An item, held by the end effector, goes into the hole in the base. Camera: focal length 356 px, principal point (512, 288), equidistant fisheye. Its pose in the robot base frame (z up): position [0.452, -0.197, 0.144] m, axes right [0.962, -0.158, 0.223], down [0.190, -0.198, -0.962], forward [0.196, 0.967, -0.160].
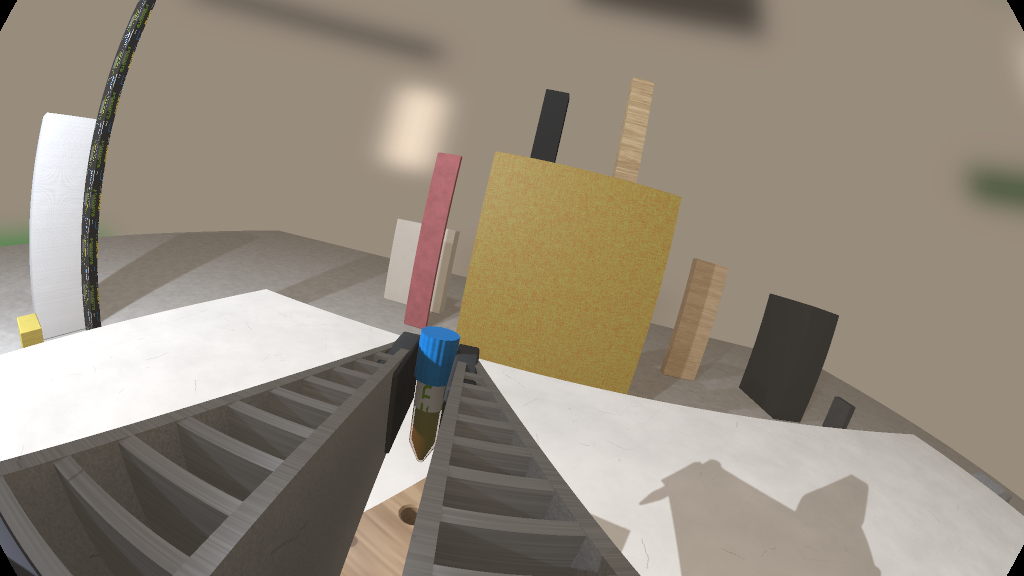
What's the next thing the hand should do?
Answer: It's lined up and straight, so slide it straight in.
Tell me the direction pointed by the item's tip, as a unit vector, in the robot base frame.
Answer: [0.00, 0.00, -1.00]
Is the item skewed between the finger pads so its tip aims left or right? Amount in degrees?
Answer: 0 degrees
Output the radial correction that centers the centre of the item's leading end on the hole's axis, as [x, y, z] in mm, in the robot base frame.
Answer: [0.0, -0.1, 0.0]
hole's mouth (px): (413, 514)
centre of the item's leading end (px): (420, 460)
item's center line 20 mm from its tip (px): (428, 407)
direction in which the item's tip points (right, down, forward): [-0.23, 0.96, 0.16]
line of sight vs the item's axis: 51 degrees
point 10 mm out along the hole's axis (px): (415, 495)
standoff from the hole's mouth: 26.4 mm
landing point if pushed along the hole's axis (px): (413, 514)
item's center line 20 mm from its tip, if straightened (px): (427, 407)
